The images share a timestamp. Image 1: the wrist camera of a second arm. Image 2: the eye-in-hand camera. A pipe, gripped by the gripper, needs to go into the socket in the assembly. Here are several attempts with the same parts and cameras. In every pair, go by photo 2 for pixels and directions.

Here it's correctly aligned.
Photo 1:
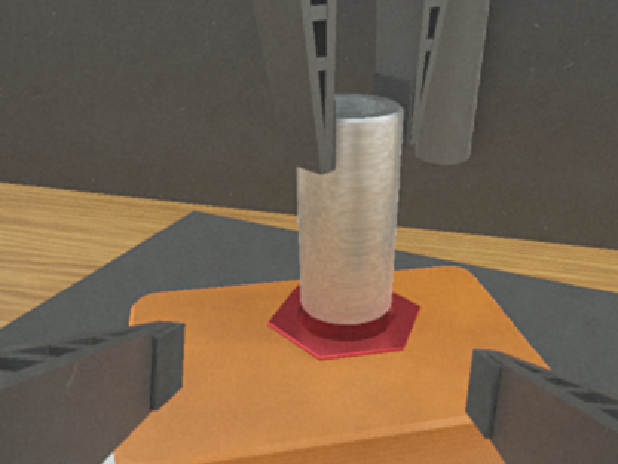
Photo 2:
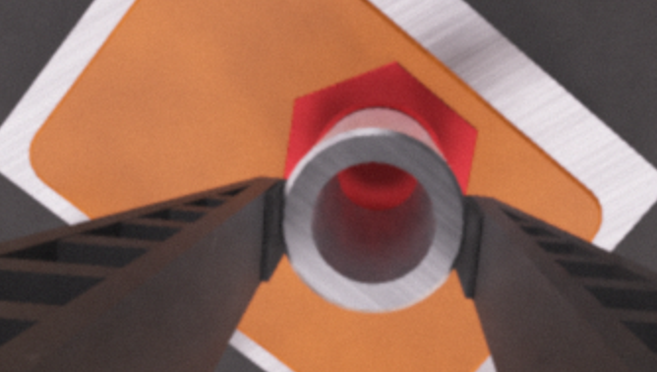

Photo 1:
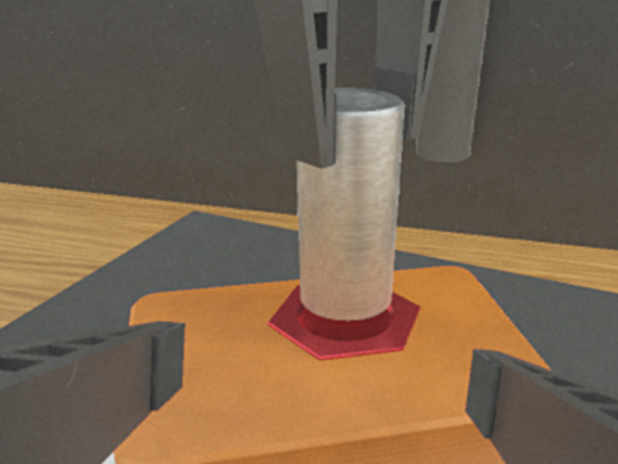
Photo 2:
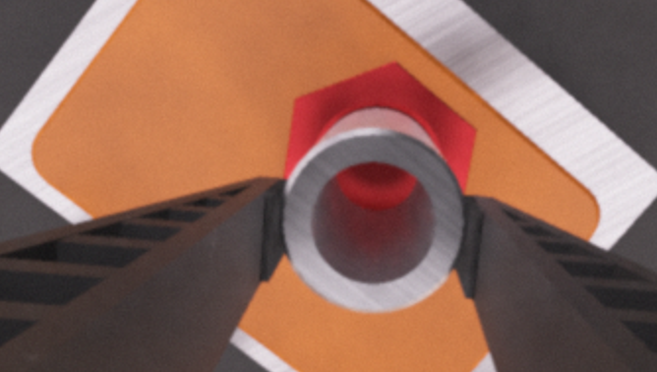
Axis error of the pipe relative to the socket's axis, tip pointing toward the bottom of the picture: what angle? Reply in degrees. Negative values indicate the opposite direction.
0
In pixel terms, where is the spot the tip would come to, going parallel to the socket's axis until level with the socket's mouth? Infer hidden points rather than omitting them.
[377, 166]
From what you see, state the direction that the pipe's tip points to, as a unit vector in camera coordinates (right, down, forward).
[-0.03, -0.18, 0.98]
